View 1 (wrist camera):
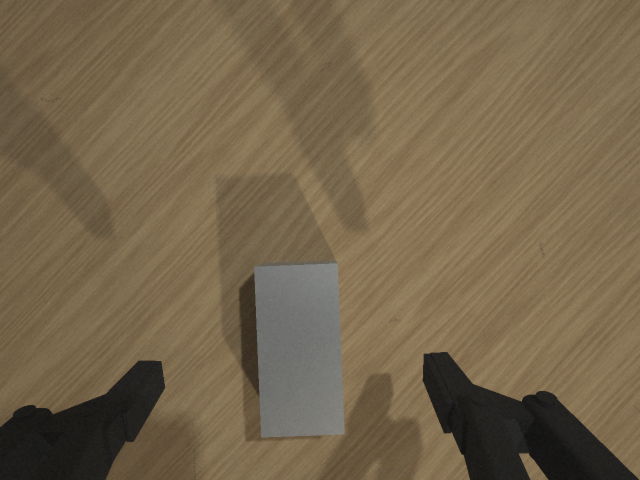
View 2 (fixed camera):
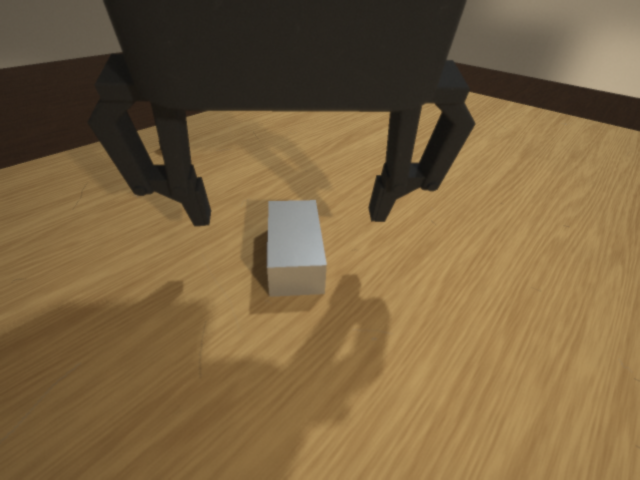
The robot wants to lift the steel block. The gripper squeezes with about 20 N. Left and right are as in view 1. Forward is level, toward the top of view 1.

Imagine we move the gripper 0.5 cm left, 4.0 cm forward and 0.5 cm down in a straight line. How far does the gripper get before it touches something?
All the way
